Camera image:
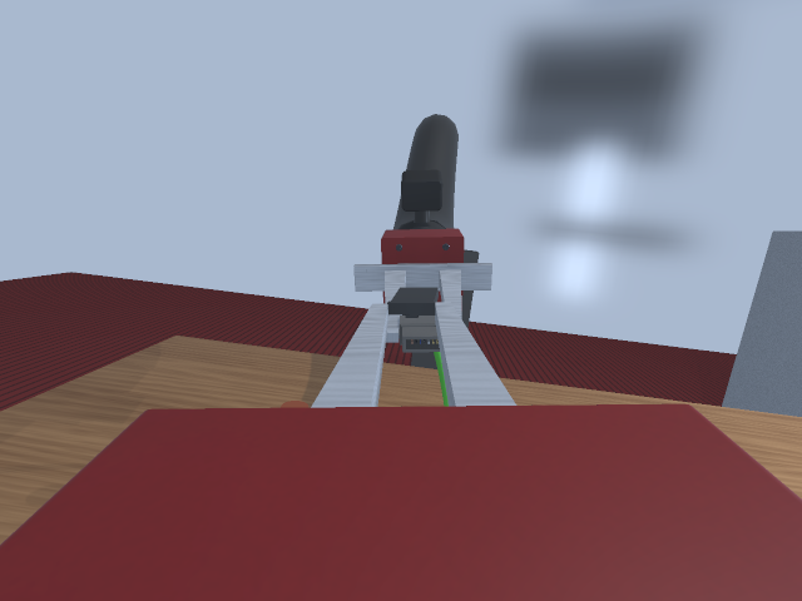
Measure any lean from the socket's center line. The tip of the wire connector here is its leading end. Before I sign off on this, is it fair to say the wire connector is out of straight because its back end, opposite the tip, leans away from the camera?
No

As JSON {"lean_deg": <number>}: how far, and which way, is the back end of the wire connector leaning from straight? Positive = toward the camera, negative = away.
{"lean_deg": 3}

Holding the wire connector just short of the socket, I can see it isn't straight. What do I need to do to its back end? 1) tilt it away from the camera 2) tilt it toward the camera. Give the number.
1

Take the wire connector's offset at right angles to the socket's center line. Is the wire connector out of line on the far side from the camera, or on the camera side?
On the camera side, 27 mm.

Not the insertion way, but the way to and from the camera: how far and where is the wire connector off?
27 mm too close to the camera

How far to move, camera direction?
27 mm away from the camera.

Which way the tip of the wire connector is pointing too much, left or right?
It points too much to the right.

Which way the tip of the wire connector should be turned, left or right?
It should be turned to the left.

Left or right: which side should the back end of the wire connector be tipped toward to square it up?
Right
